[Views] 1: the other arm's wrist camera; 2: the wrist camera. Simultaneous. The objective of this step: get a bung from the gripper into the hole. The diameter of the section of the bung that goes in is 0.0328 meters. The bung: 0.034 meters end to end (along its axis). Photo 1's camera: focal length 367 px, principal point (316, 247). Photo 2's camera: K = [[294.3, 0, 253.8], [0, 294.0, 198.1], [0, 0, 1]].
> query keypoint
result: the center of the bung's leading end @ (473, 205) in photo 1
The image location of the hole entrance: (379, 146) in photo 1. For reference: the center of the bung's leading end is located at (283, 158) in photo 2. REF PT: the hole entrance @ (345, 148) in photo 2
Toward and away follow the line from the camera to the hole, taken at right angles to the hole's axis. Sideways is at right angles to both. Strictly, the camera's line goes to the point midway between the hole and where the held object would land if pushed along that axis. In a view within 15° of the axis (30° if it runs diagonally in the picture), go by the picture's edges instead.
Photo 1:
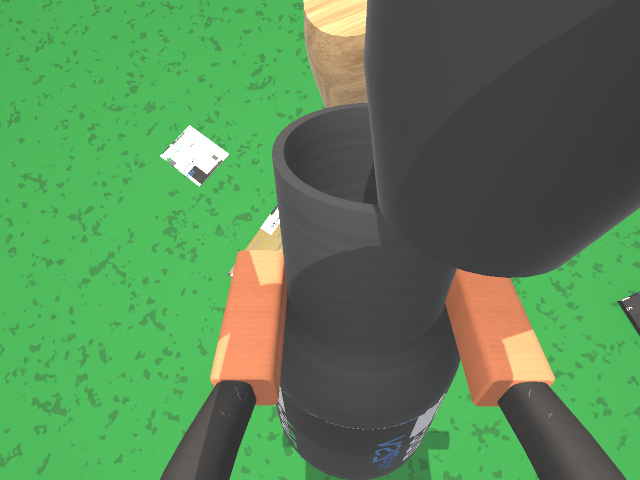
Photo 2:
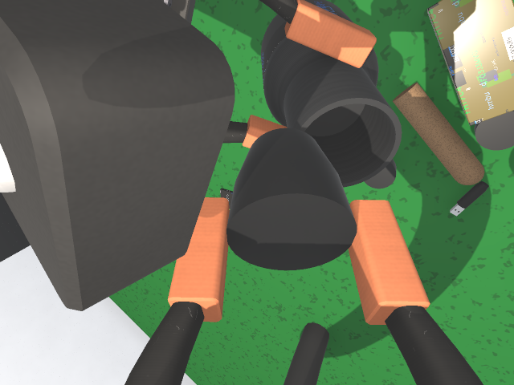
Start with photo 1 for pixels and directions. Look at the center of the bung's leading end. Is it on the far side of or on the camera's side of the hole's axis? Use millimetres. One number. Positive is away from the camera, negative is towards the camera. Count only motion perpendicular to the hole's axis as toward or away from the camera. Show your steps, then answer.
Photo 1: leading end at (473, 205), hole at (379, 146)
Photo 2: leading end at (283, 158), hole at (345, 148)
Let g be the gap along the axis, d the offset away from photo 1's camera, and s the offset to the right in photo 1
s ≈ 15.0 mm
In photo 1 it looks -6.5 mm out along the axis: 0.88 g + 0.47 d - 0.06 s = -6.5
In photo 2 it looks -20.0 mm across the axis (right is positive): 0.41 d - 0.91 s = -20.0
Solving: g = 1.9 mm, d = -15.5 mm
=> -15.5
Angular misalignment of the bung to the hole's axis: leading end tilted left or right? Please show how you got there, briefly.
Leading end at (473, 205)
20 mm back along its center line: (545, 33)
If it were straight, that would be at (533, 32)
The difference has a component of 12.2 px right
At about 11.83 px/mm, that's 12.2 / 11.83 = 1.0 mm
Its back end leans asin(1.0 / 20) = 3° that way, so its leading end points left
=> left
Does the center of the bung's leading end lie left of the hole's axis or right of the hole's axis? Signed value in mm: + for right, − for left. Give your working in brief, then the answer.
Leading end at (473, 205), hole at (379, 146)
Gap along the axis ≈ 1.8 mm
Pushed straight in, it lands at (469, 216)
Its miss has a component of 100.9 px right
Scale that way ≈ 6.72 px/mm
Offset = 100.9 / 6.72 = 15.0 mm
=> +15.0
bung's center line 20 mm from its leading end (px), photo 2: (287, 201)
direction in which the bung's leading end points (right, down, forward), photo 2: [0.02, -0.73, 0.68]
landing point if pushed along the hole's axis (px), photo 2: (283, 155)
